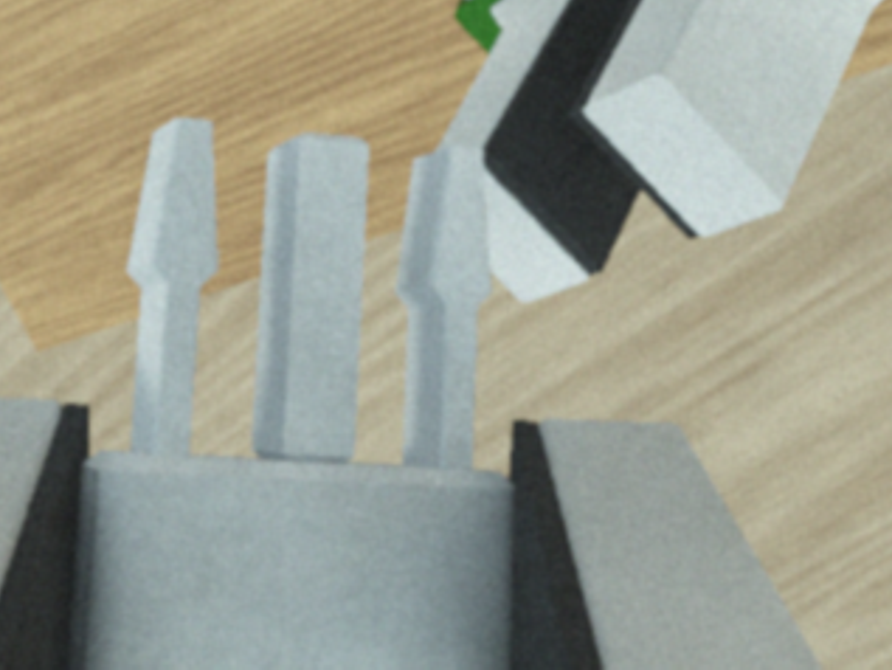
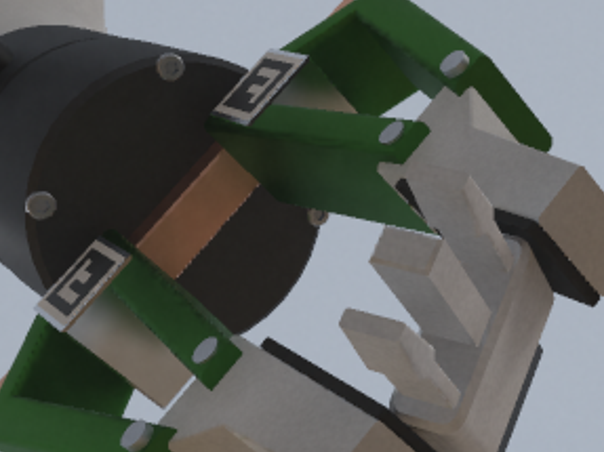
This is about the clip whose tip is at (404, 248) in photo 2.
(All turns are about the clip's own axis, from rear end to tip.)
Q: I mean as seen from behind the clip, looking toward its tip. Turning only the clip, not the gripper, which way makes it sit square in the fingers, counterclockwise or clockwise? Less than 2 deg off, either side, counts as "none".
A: counterclockwise
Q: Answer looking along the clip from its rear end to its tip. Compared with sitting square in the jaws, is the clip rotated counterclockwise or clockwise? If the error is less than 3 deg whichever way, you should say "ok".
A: clockwise
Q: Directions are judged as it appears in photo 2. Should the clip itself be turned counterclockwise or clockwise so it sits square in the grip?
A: clockwise
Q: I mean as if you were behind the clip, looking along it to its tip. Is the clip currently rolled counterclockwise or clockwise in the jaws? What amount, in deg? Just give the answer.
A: clockwise, 17 deg
